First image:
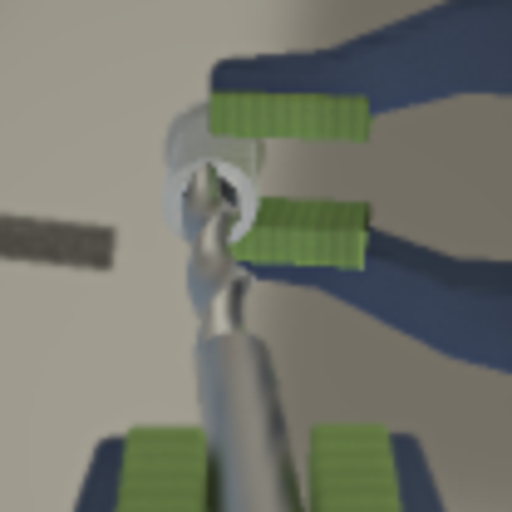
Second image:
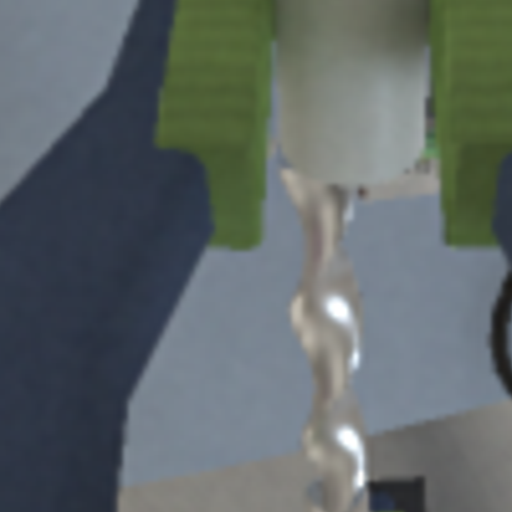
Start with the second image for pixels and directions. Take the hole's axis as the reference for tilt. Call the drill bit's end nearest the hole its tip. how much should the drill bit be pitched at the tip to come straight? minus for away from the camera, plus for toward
+5°

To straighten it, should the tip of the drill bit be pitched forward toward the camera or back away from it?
The tip should be pitched forward toward the camera.

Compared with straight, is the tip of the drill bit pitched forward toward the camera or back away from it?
The tip is pitched back away from the camera.

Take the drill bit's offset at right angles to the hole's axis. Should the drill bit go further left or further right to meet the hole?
right

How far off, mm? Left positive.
3.5 mm
